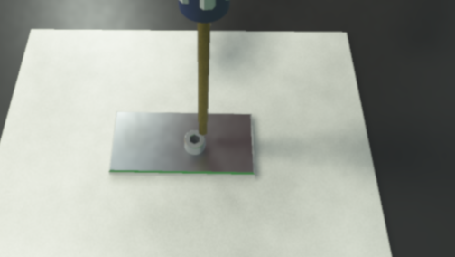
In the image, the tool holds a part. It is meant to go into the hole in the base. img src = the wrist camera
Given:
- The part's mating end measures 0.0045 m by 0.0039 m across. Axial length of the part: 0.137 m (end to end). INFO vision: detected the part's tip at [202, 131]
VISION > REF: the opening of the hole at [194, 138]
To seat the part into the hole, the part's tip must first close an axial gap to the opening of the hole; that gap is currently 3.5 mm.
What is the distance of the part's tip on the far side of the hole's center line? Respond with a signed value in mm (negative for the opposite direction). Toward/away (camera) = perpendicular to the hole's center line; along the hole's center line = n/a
+2

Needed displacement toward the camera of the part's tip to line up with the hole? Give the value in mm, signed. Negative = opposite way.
+2

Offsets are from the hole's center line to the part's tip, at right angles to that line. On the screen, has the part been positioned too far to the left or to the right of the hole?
It has been positioned too far to the right.

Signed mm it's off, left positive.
-4 mm

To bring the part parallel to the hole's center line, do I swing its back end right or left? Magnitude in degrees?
0°

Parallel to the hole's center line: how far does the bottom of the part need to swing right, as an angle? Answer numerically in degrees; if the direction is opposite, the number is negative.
0

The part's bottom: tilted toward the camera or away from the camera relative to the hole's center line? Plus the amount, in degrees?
0°
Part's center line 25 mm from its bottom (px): [203, 102]
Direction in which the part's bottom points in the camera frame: [0.02, 0.59, 0.81]
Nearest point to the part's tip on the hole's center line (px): [194, 135]
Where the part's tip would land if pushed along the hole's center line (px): [202, 135]
